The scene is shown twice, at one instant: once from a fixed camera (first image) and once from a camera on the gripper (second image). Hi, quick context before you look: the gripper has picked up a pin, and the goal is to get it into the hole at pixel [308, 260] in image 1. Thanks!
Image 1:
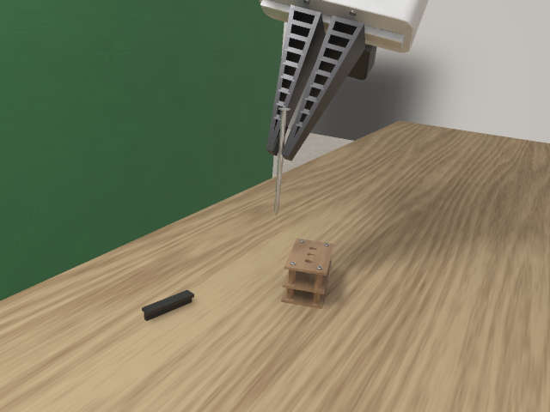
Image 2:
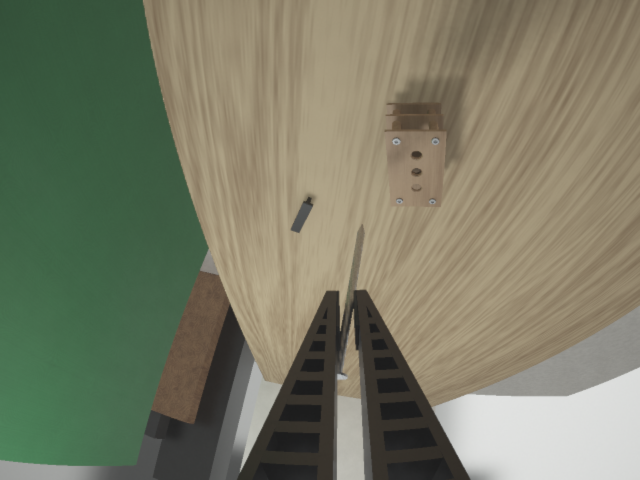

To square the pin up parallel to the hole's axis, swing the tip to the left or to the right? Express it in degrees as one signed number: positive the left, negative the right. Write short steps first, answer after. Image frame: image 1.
Tip at x=275, y=216
50 mm back along its center line: x=281, y=149
If it were straight, that would be at x=281, y=150
The difference has a component of 0.3 px to the left
At about 1.42 px/mm, that's 0.3 / 1.42 = 0.2 mm
Its back end leans asin(0.2 / 50) = 0° that way
Final answer: 0
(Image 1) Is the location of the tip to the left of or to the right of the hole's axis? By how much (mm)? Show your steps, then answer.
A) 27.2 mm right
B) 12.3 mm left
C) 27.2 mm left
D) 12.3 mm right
Tip at x=275, y=216, hole at x=308, y=260
Gap along the axis ≈ 30.0 mm
Pushed straight in, it lands at x=272, y=253
Its miss has a component of 36.5 px to the left
Scale that way ≈ 1.34 px/mm
Offset = 36.5 / 1.34 = 27.2 mm
Final answer: C
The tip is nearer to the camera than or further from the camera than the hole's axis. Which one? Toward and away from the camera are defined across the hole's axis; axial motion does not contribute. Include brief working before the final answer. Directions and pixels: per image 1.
Image 1: tip at x=275, y=216, hole at x=308, y=260
Image 2: tip at x=362, y=224, hole at x=416, y=188
Let g be the gap along the axis, d the offset away from image 1's camera, and s the offset to the right in image 1
s ≈ -27.3 mm
In image 1 it looks 29.7 mm out along the axis: 0.9 g + 0.43 d + 0.02 s = 29.7
In image 2 it looks 18.0 mm out along the axis: 0.69 g - 0.72 d - 0.08 s = 18.0
Solving: g = 30.3 mm, d = 7.0 mm
Final answer: further
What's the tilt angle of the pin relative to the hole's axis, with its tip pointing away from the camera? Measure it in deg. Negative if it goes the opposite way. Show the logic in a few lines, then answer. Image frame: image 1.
If it were straight, the pin would be seen about 69° from end-on
It's seen about 71° from end-on
Its back end leans 71 - 69 = 2° further from the camera, so its tip points nearer to the camera
Final answer: -2
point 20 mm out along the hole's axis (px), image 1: x=311, y=236
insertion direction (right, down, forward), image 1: [-0.08, 0.94, 0.33]
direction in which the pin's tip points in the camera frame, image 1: [-0.07, 0.95, 0.30]
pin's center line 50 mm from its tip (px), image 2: x=348, y=312
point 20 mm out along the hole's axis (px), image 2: x=417, y=214
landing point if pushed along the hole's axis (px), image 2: x=367, y=183
